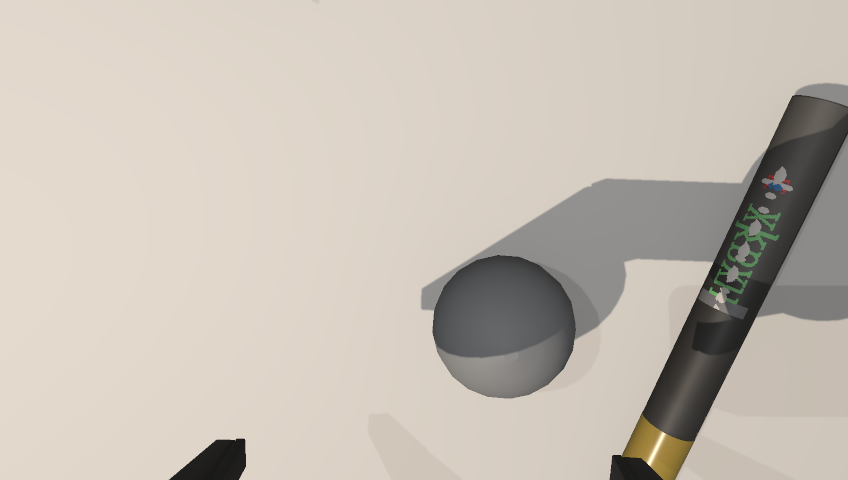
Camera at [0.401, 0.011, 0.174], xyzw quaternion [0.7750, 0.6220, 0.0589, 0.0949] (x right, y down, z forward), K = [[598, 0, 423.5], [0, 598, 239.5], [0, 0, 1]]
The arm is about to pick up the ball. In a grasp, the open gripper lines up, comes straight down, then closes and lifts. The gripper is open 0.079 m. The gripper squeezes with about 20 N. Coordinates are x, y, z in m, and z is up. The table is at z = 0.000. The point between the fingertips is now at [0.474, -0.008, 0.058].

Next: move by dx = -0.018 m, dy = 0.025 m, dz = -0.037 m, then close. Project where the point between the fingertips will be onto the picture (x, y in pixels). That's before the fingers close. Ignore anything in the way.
[506, 303]

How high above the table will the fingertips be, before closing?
0.022 m

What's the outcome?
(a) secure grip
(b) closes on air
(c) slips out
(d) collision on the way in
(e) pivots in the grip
a

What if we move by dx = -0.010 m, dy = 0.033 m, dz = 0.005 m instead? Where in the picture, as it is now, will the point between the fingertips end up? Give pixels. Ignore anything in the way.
[574, 399]

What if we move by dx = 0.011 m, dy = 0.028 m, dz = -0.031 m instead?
[540, 411]
